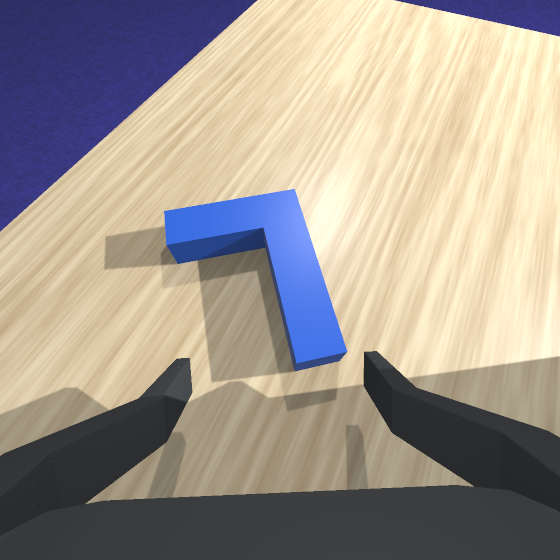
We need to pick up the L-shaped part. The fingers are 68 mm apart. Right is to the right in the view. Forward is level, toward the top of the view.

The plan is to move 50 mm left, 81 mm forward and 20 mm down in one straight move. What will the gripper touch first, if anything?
The L-shaped part

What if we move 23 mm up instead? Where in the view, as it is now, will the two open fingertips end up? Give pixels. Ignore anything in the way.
[172, 363] and [381, 356]
